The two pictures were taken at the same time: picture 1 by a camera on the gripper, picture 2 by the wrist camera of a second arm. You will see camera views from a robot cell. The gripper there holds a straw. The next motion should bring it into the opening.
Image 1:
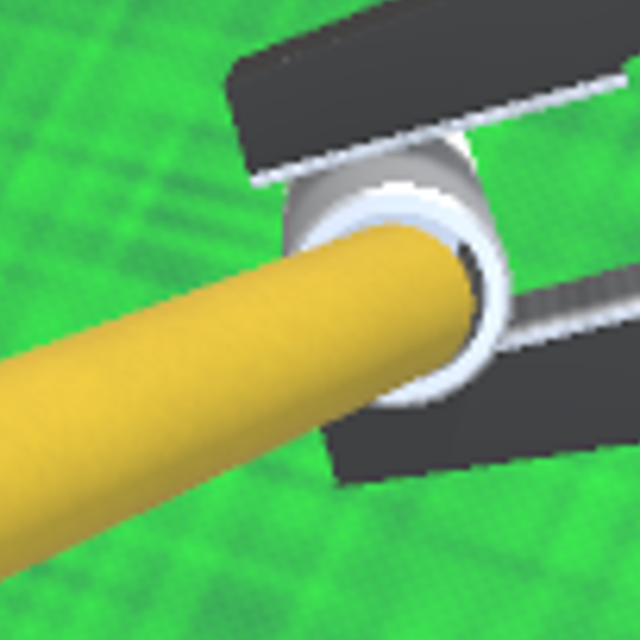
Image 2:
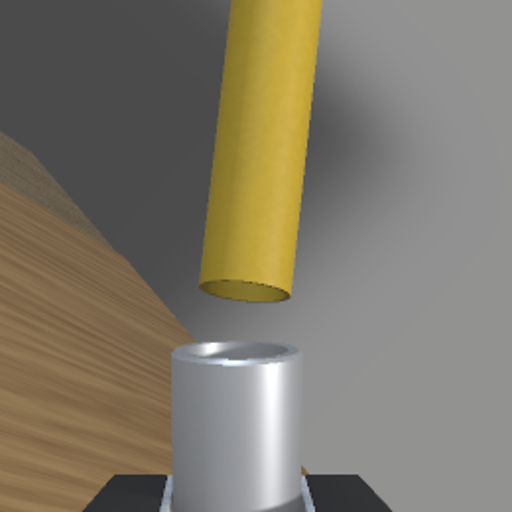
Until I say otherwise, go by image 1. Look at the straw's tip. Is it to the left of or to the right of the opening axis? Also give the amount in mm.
left, 0.3 mm
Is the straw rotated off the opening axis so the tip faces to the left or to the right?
right
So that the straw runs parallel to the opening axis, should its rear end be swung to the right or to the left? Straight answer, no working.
right
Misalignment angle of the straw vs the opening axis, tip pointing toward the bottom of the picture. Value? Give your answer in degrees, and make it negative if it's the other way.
0
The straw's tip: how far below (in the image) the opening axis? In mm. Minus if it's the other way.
-0.7
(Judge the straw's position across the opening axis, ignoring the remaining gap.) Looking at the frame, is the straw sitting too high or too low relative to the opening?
Too high
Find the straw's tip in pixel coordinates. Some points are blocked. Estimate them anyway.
(393, 302)
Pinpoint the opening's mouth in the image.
(395, 298)
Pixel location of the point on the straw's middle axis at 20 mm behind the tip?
(264, 357)
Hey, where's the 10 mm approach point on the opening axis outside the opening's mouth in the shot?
(399, 328)
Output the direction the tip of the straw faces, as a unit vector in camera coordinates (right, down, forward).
[0.55, -0.18, 0.81]
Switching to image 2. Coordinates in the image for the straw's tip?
(244, 291)
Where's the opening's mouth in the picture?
(237, 349)
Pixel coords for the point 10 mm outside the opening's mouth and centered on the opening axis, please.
(237, 244)
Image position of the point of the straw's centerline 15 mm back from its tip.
(261, 139)
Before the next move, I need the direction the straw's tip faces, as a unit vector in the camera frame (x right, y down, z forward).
[-0.11, 0.99, -0.09]
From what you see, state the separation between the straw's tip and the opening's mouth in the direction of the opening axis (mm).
5.6 mm
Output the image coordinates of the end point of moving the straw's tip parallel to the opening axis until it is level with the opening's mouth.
(244, 349)
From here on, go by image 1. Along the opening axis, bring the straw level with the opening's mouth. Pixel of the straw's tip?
(391, 286)
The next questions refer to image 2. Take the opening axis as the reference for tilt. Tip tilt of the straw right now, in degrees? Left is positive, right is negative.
+6°
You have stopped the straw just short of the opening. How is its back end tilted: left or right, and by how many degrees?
Right, 6°
